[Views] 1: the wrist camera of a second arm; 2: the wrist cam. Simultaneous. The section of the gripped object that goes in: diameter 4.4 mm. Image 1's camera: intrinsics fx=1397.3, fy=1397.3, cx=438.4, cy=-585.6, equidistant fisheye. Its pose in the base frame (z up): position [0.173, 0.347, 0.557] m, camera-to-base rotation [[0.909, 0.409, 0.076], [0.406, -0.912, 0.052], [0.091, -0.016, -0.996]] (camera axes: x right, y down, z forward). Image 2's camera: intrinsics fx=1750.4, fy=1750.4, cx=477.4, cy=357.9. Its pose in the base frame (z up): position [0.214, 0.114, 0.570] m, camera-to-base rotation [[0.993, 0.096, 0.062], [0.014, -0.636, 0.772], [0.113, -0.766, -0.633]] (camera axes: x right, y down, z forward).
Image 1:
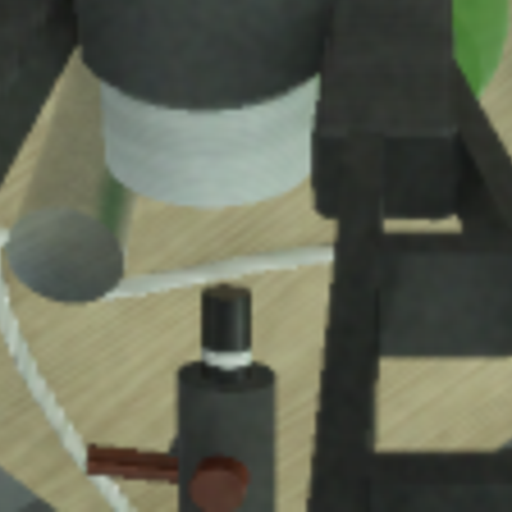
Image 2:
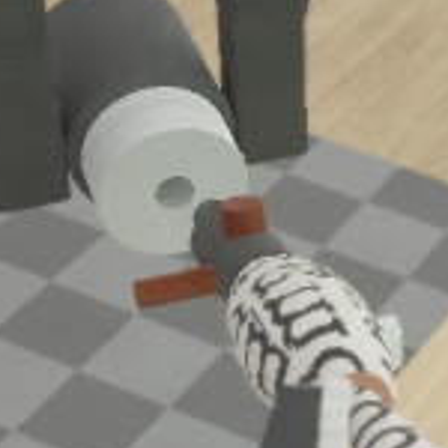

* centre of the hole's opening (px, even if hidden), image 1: (211, 152)
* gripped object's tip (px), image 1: (226, 291)
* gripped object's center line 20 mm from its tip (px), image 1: (227, 489)
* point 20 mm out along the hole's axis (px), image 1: (222, 331)
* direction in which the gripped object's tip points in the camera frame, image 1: [0.02, -0.95, 0.31]
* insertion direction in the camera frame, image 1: [0.01, -1.00, 0.00]
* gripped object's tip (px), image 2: (211, 216)
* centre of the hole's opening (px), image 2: (175, 193)
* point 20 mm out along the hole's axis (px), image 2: (222, 295)
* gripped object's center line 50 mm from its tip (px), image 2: (344, 391)
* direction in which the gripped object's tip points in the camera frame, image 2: [-0.37, -0.38, 0.85]
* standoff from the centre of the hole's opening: 11.7 mm
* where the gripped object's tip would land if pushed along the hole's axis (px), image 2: (183, 158)
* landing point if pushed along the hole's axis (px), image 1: (220, 180)
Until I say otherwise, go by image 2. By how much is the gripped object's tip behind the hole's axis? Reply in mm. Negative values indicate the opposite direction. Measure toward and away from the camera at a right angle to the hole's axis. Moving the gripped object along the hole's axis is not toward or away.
-4.1
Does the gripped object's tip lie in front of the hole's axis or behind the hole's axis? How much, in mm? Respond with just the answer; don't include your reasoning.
in front, 4.1 mm
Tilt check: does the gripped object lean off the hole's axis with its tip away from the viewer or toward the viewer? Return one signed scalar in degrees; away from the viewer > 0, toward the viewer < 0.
17.3
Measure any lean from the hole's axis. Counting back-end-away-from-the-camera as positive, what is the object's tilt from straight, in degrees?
-17.3 degrees
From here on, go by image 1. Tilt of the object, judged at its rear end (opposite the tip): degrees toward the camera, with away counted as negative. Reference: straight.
17.4°
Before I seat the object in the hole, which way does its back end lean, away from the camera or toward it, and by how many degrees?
Toward the camera, by 17.4 degrees.
